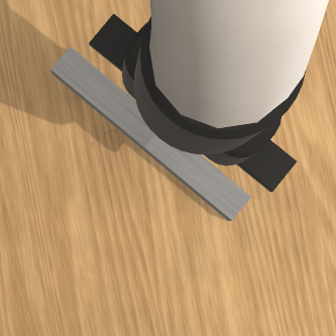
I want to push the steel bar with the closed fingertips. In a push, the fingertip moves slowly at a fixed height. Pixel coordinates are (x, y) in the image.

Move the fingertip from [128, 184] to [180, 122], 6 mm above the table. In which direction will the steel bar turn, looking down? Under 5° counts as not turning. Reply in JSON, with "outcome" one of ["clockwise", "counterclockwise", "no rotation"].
{"outcome": "counterclockwise"}
